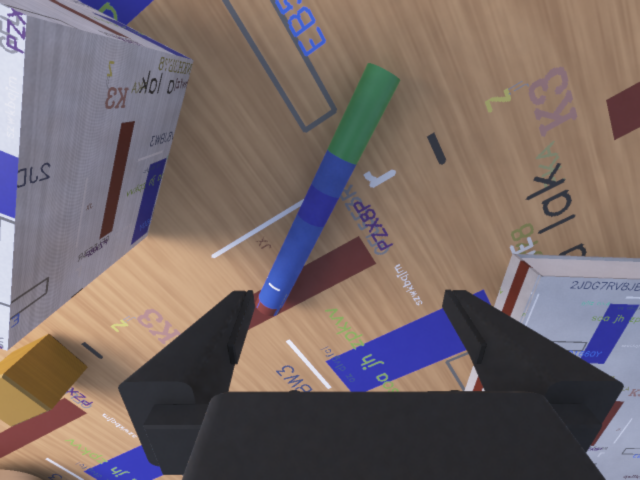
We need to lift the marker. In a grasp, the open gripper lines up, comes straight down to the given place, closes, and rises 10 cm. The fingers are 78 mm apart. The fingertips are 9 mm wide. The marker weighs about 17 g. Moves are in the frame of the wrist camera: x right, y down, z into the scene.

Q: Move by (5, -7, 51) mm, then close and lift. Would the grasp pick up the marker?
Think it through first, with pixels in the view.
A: Open fingertips: (282, 270) and (416, 270)
Their height above the table: 7 mm
Way in: a finger hits the marker at (280, 283).
Answer: No.

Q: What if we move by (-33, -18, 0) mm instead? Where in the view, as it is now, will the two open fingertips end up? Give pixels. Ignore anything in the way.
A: (175, 254) and (363, 253)

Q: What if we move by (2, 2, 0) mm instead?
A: (258, 302) and (447, 302)

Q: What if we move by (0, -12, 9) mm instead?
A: (258, 268) and (435, 267)

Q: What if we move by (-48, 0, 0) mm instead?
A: (137, 298) and (325, 297)
